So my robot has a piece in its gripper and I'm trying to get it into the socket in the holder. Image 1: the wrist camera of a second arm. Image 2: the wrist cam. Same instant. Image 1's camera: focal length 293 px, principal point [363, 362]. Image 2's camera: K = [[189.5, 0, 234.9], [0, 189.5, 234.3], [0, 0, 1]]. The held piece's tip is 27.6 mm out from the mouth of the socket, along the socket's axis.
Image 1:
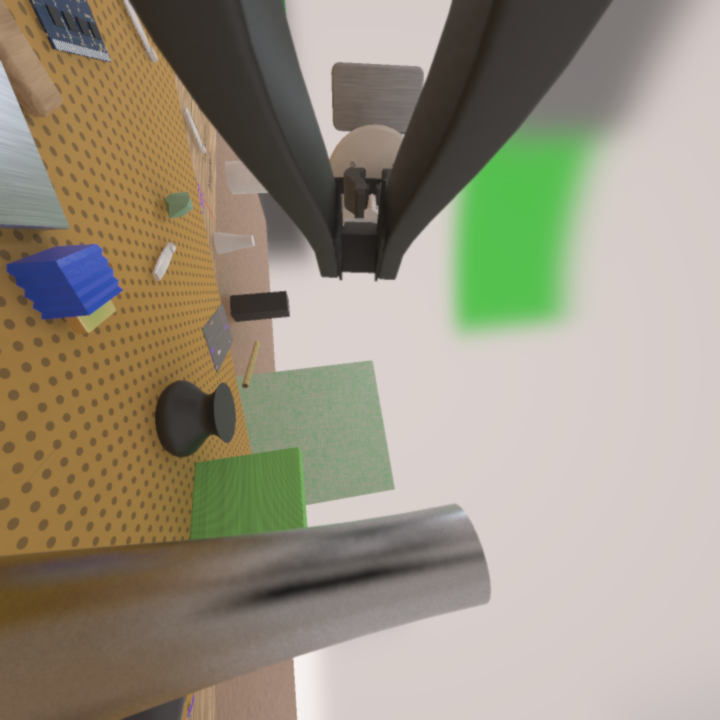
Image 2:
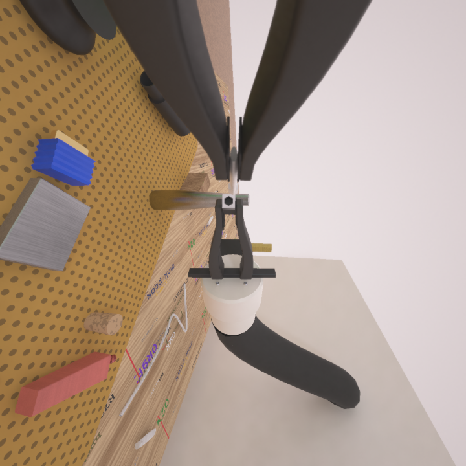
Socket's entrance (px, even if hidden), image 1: [360, 235]
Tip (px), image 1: [371, 218]
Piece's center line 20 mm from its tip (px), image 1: [371, 210]
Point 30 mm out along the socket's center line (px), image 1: [361, 219]
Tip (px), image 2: [233, 190]
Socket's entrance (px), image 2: [228, 200]
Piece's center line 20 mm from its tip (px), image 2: [233, 178]
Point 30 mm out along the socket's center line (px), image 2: [226, 187]
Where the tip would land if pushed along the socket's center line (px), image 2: [233, 202]
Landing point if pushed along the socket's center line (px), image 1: [371, 232]
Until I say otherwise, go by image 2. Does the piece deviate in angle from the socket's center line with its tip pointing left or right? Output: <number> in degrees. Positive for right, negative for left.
-1
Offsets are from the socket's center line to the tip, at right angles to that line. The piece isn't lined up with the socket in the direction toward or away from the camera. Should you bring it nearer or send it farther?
Farther
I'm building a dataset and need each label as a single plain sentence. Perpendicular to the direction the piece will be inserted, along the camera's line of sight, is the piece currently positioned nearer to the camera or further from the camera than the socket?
It is positioned nearer to the camera.
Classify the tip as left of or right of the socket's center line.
Right
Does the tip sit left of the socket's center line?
No
